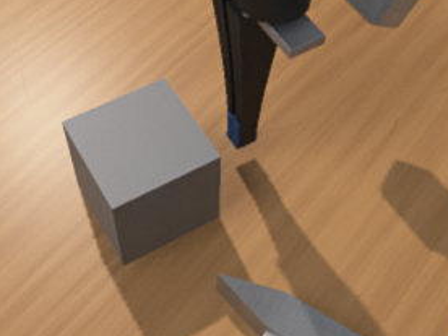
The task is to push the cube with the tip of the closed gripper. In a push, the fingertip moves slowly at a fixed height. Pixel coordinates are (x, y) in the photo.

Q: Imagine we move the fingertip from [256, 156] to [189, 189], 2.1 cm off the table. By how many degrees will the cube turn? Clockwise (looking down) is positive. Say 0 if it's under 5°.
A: 10
